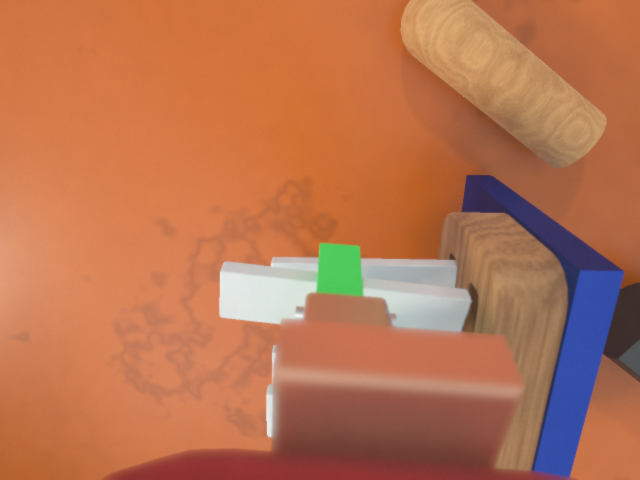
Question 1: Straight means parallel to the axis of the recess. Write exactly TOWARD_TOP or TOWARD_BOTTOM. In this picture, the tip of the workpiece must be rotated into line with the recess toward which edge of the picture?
TOWARD_TOP

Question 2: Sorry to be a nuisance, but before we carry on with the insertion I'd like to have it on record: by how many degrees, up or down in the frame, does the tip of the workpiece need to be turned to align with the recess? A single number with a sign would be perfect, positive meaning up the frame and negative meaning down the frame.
+5.6°

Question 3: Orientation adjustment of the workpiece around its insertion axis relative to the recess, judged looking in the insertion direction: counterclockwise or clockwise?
counterclockwise

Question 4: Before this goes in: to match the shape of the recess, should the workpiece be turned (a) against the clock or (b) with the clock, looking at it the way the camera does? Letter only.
a

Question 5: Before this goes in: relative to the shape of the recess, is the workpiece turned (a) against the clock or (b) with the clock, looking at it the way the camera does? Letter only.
b
